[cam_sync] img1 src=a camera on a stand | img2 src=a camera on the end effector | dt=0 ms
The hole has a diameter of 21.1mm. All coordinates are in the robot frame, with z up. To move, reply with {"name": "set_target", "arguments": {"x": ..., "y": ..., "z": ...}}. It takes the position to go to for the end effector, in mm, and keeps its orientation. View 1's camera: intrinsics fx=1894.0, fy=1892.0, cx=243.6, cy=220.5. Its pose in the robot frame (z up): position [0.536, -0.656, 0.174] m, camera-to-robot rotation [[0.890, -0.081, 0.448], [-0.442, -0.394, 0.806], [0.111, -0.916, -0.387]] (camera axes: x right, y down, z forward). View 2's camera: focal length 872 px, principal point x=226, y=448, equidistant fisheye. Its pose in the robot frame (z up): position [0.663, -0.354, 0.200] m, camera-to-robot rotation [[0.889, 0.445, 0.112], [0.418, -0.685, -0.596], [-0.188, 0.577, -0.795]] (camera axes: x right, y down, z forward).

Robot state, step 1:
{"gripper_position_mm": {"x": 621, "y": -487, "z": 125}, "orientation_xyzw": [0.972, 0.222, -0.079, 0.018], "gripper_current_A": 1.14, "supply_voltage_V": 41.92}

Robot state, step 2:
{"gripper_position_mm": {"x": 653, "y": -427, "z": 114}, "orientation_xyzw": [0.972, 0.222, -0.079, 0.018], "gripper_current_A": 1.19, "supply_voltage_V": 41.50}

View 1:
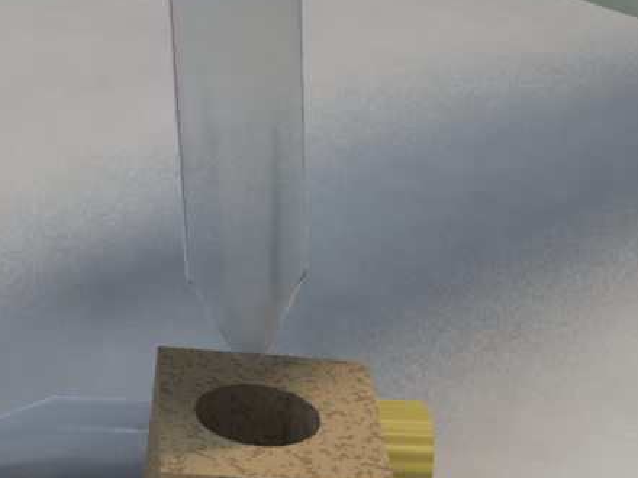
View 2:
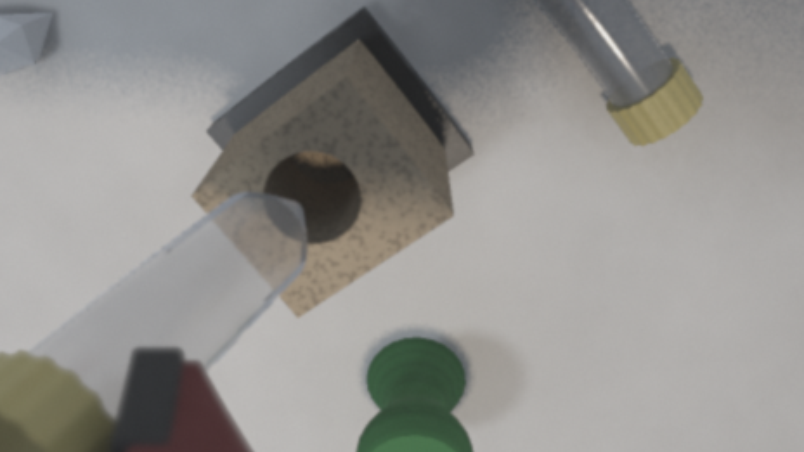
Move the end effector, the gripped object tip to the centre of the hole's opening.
{"name": "set_target", "arguments": {"x": 656, "y": -427, "z": 102}}

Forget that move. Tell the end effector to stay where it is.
{"name": "set_target", "arguments": {"x": 653, "y": -427, "z": 114}}

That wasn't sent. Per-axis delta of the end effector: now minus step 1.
{"x": 32, "y": 60, "z": -11}
